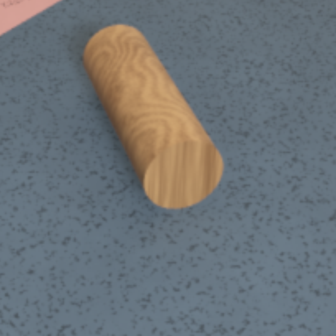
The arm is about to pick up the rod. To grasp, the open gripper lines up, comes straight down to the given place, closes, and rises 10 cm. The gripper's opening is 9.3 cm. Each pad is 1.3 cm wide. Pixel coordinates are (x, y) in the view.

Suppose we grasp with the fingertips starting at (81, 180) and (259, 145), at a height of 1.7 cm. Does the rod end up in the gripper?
Yes.
